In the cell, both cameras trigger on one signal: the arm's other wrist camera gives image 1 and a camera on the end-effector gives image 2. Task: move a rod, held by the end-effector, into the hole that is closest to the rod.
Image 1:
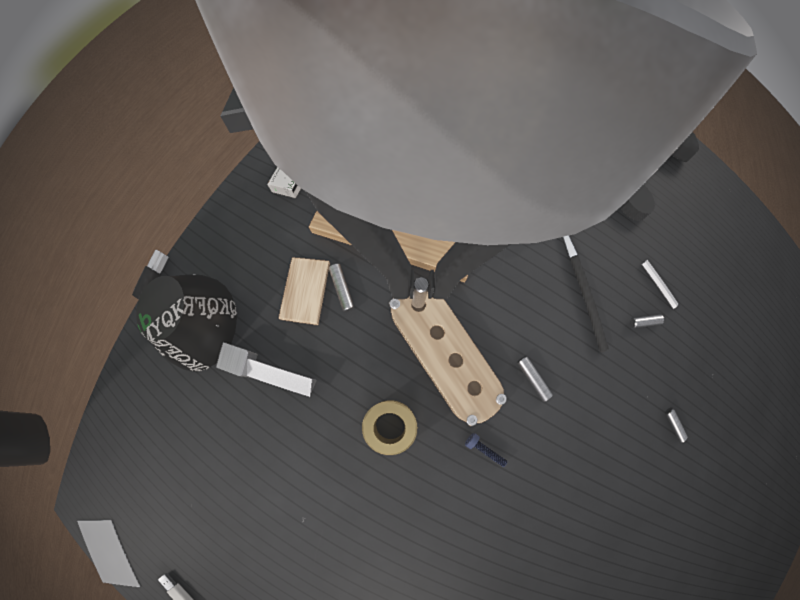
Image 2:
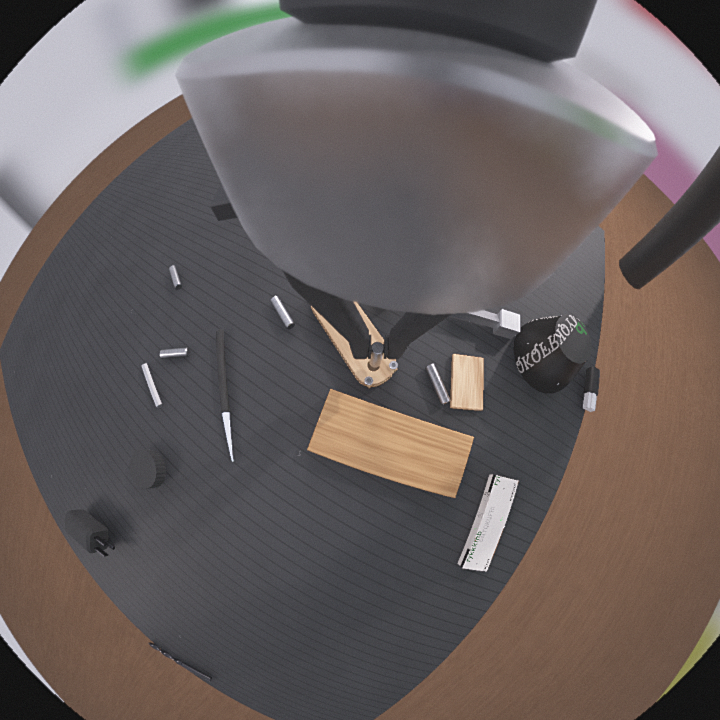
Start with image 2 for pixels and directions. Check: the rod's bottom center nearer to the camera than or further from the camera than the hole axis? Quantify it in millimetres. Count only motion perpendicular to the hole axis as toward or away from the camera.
Further, 0.4 mm
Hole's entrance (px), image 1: [418, 304]
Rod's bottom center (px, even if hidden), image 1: [418, 301]
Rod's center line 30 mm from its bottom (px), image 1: [421, 285]
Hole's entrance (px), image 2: [373, 365]
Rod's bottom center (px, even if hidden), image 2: [375, 362]
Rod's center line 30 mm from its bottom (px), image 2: [377, 348]
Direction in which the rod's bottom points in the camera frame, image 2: [0.00, 0.28, 0.96]
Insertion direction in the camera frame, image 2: [0.00, 0.30, 0.95]
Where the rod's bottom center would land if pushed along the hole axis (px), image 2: [374, 364]
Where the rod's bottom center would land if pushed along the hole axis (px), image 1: [417, 304]
